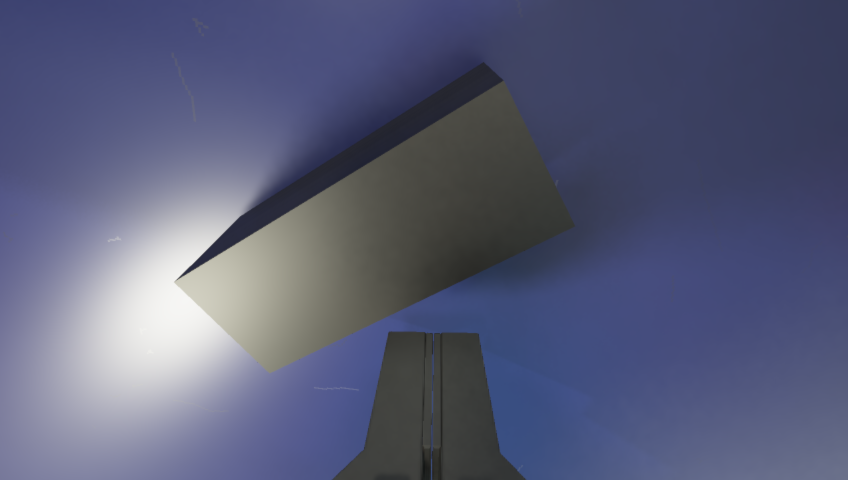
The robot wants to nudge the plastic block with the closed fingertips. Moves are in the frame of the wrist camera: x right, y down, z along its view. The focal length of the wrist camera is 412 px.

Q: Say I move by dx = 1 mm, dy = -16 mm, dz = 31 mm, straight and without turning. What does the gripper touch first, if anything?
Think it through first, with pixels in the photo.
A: Path of the gripper's tip: (433, 353) to (434, 277)
Height above the table: 21 mm to -14 mm
After 20 mm, a finger hits the table at (400, 323).
Answer: The table

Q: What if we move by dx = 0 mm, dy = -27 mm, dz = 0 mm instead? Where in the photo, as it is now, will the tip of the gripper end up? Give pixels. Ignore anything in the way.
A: (433, 246)

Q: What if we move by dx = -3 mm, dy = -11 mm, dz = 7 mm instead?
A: (419, 305)
